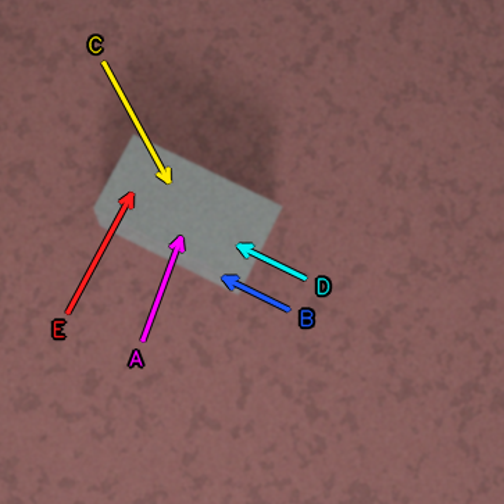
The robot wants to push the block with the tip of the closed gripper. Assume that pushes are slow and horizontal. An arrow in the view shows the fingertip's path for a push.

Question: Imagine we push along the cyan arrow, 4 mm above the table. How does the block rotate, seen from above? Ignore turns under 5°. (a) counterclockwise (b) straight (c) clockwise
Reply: b
